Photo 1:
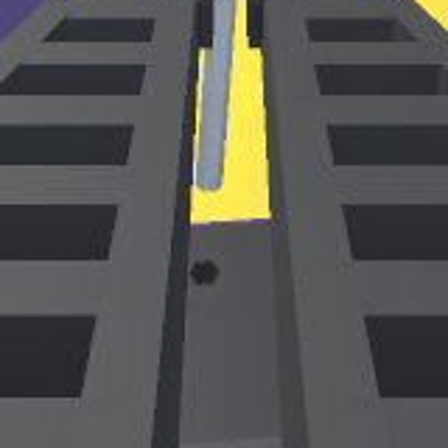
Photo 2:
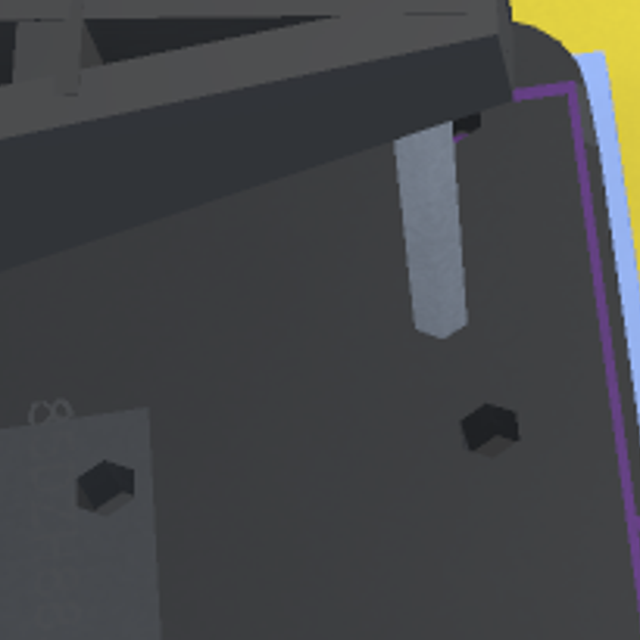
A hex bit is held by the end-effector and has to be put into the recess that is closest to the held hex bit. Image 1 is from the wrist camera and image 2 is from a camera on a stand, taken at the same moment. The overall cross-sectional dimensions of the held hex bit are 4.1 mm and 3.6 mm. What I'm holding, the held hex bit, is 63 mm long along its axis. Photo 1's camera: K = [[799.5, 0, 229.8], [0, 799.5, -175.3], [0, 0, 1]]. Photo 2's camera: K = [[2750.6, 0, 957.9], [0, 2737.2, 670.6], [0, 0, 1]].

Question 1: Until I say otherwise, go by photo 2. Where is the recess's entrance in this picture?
(489, 430)
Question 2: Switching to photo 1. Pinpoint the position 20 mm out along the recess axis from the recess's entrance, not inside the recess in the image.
(203, 169)
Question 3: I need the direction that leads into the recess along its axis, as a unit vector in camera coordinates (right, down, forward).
[0.00, 0.95, 0.31]
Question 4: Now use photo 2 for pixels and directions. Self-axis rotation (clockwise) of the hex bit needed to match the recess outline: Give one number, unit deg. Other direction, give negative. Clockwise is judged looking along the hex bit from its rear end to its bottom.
1
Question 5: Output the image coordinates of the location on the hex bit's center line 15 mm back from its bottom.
(429, 203)
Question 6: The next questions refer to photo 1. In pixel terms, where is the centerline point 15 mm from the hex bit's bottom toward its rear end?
(215, 93)
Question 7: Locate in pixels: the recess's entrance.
(204, 272)
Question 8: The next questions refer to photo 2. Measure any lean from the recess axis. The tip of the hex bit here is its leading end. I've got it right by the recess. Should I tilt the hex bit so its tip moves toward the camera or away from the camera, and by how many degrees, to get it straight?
Tip toward the camera, 6°
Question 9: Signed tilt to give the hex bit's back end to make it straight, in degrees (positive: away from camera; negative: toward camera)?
+6°
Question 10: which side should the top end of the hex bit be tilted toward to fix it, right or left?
left
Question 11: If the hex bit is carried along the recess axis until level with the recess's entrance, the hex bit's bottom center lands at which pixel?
(480, 440)
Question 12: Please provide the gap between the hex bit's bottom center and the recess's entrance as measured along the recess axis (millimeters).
17.6
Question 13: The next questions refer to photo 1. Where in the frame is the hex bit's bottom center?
(208, 185)
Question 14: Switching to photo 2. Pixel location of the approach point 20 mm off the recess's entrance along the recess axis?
(443, 285)
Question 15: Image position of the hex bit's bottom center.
(439, 315)
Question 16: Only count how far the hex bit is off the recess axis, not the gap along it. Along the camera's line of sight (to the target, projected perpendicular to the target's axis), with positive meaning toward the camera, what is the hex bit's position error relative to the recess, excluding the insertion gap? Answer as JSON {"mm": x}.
{"mm": 0.6}
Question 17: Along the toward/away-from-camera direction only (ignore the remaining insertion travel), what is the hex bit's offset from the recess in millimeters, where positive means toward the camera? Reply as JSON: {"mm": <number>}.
{"mm": 0.6}
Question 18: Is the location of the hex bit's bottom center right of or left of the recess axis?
left
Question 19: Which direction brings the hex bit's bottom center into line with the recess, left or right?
right
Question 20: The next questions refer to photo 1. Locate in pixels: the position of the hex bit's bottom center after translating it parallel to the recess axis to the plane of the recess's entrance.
(209, 276)
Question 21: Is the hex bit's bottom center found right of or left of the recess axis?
right
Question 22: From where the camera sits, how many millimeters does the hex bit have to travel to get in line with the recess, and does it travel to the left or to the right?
0.8 mm, to the left
